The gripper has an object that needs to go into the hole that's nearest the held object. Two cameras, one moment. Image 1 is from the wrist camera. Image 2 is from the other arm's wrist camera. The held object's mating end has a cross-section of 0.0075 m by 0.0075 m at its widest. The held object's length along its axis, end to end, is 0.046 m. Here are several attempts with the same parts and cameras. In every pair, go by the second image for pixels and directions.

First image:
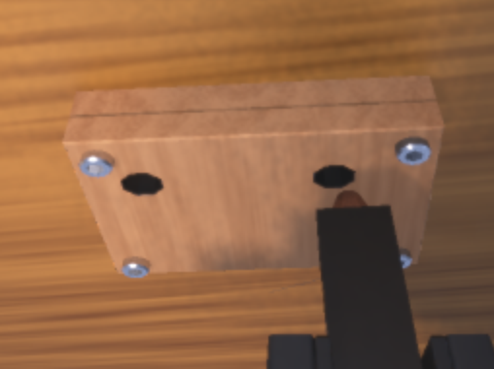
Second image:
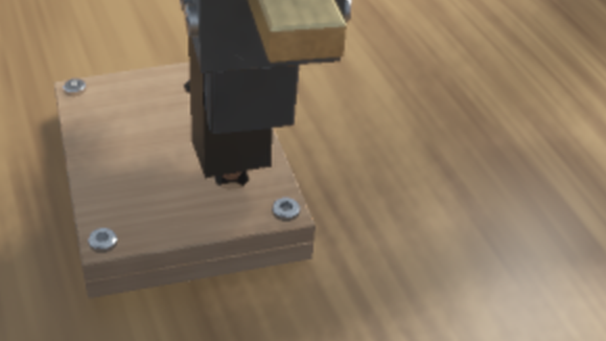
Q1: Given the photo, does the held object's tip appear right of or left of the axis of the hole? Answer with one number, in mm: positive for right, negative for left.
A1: -0.2

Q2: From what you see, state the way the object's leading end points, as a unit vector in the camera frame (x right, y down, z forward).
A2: [0.00, 0.68, 0.74]

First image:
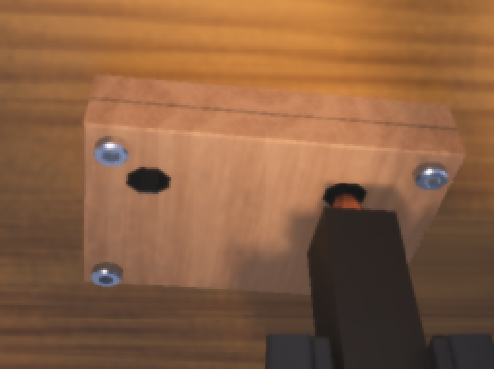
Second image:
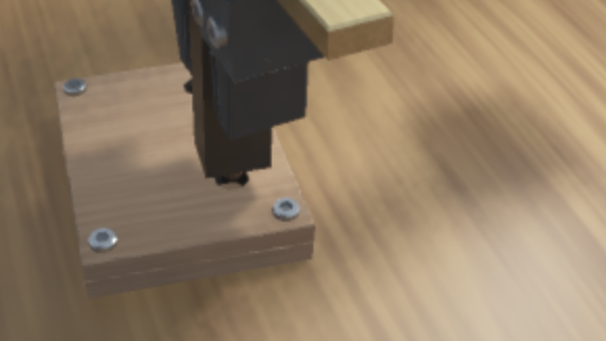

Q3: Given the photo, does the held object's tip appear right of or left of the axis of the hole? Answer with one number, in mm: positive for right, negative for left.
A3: +0.1

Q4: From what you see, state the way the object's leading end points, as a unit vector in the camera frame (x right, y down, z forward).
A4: [0.00, 0.67, 0.74]

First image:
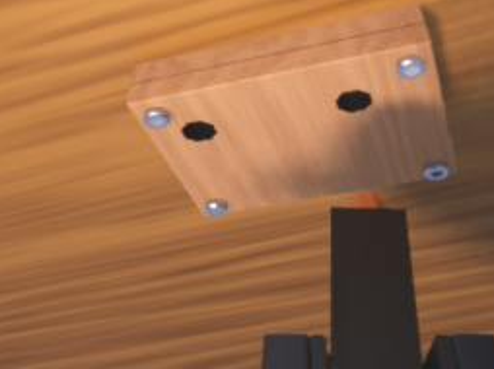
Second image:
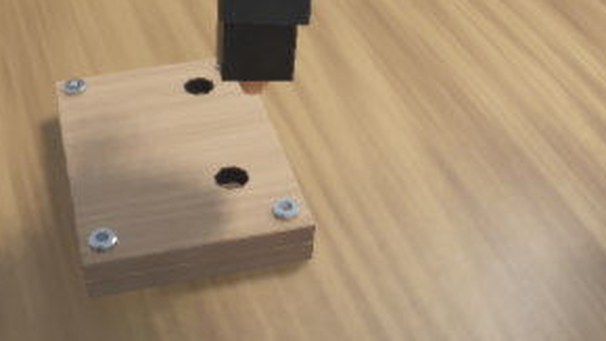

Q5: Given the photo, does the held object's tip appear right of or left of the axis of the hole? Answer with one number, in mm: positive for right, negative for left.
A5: +4.5

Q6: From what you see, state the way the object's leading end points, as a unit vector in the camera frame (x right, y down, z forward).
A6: [-0.04, 0.76, 0.65]
